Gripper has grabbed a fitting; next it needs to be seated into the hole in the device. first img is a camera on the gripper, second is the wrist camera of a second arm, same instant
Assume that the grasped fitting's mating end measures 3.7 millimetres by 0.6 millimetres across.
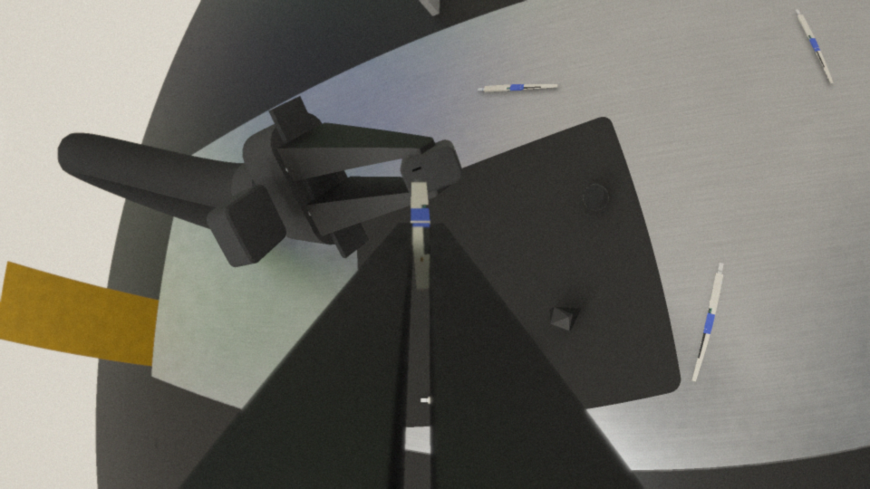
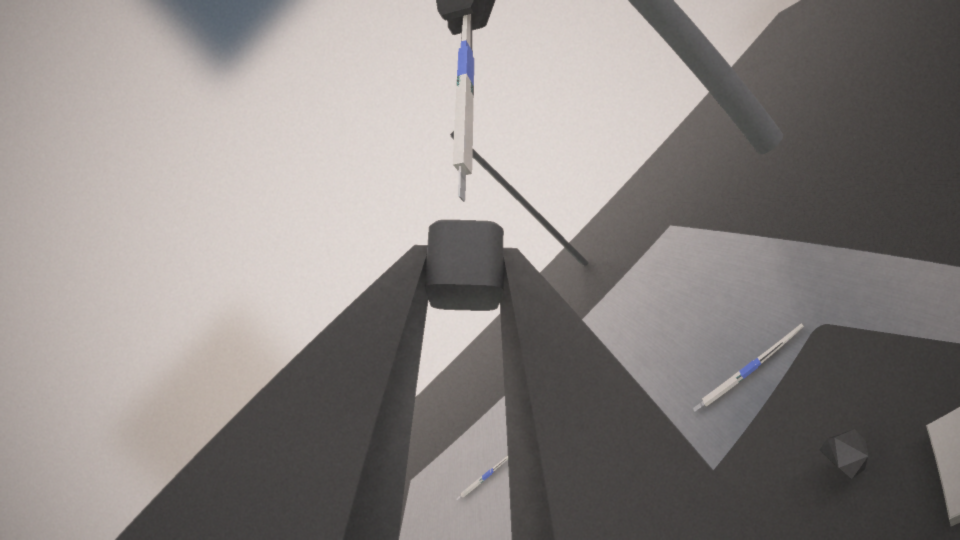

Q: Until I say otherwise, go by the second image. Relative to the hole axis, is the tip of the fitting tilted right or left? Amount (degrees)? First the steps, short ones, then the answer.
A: Tip at (461, 199)
50 mm back along its center line: (466, 58)
If it were straight, that would be at (468, 55)
The difference has a component of 1.8 px left
At about 3.24 px/mm, that's 1.8 / 3.24 = 0.6 mm
Its rear end leans asin(0.6 / 50) = 1° that way, so its tip points right
Answer: 1° right

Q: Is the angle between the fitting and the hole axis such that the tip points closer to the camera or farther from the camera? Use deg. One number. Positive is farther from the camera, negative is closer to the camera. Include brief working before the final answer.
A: Tip at (461, 199)
50 mm back along its center line: (466, 58)
If it were straight, that would be at (468, 55)
The difference has a component of 3.2 px farther from the camera
At about 2.16 px/mm, that's 3.2 / 2.16 = 1.5 mm
Its rear end leans asin(1.5 / 50) = 2° that way, so its tip points closer to the camera
Answer: -2

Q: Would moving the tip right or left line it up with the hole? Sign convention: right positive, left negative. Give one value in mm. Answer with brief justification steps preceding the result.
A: Tip at (461, 199), hole at (450, 229)
Gap along the axis ≈ 8.6 mm
Pushed straight in, it lands at (460, 230)
Its miss has a component of 10.2 px right
Scale that way ≈ 4.04 px/mm
Offset = 10.2 / 4.04 = 2.5 mm
Answer: -2.5
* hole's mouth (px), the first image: (416, 169)
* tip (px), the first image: (418, 179)
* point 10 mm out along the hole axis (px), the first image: (416, 175)
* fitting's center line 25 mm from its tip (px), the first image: (419, 198)
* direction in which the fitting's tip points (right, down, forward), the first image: [-0.04, -0.41, 0.91]
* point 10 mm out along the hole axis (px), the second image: (452, 193)
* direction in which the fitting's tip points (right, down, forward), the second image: [-0.01, 0.94, -0.34]
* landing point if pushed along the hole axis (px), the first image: (418, 174)

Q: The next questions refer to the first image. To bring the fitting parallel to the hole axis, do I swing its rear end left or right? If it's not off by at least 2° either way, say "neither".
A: neither
